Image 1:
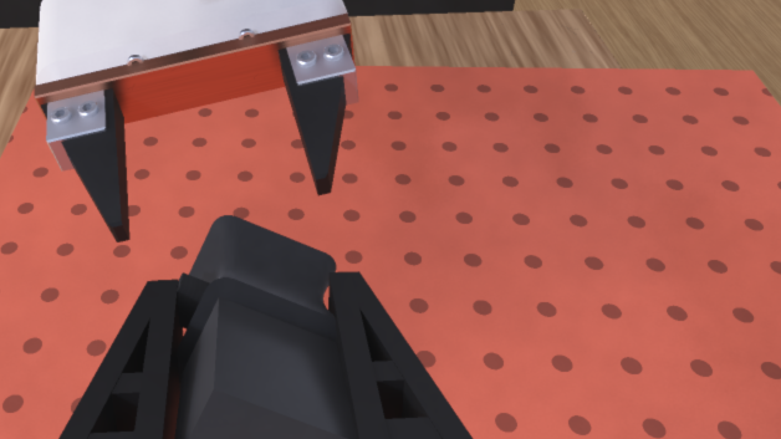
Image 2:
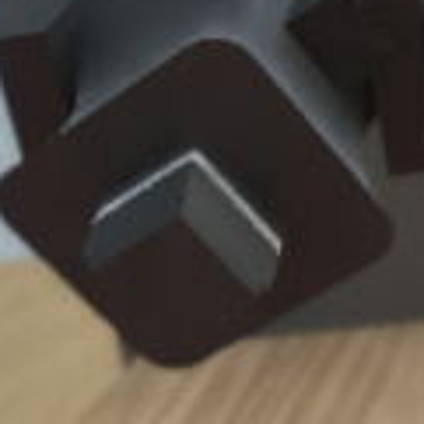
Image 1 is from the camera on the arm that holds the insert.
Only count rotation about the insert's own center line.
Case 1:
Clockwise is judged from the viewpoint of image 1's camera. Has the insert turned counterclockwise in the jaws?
no
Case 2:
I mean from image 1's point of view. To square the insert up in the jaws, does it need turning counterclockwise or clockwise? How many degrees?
counterclockwise, 26°
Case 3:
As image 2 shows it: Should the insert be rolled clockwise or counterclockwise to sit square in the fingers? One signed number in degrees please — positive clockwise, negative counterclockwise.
+26
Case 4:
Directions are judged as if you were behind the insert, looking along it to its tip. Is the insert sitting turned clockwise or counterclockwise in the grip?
clockwise
